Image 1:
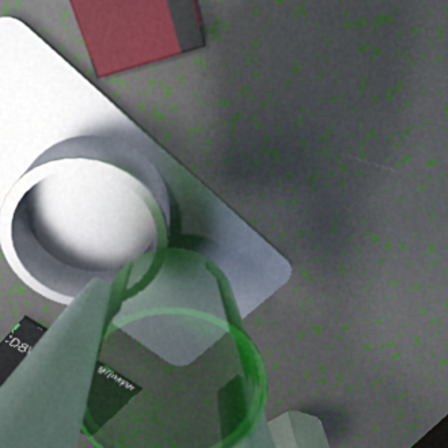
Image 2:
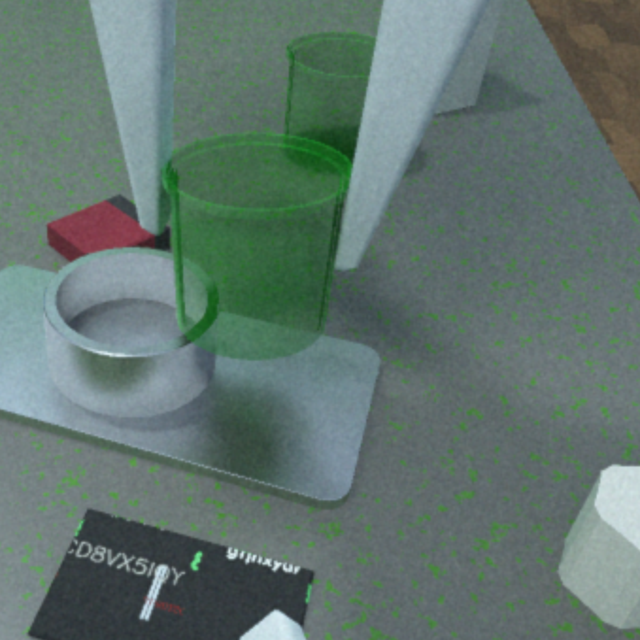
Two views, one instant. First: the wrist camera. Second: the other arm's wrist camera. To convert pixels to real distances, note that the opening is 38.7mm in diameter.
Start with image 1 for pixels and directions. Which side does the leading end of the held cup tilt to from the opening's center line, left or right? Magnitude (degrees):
1 deg right

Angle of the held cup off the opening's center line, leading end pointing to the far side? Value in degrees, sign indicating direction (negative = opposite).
6

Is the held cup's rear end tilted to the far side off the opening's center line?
No

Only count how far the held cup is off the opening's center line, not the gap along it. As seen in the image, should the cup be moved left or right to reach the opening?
Left

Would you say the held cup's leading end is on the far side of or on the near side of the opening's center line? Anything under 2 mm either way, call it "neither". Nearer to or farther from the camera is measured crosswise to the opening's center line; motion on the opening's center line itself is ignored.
Far side

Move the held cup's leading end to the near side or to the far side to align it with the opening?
Near side
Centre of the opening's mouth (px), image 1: (84,238)
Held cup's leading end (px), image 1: (171,306)
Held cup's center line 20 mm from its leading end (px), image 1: (170,345)
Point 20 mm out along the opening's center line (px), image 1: (70,277)
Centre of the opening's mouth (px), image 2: (131,296)
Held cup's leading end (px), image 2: (250,316)
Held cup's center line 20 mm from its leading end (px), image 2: (253,244)
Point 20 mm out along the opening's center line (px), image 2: (131,230)
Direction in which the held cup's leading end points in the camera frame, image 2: [0.03, 0.83, 0.56]
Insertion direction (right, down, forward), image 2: [-0.01, 0.77, 0.64]
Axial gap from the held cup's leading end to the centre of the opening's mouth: 2.1 mm
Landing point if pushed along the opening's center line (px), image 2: (250,323)
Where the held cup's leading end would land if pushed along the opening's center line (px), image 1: (171,302)

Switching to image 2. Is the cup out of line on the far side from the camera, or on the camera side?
On the camera side, 8.1 mm.
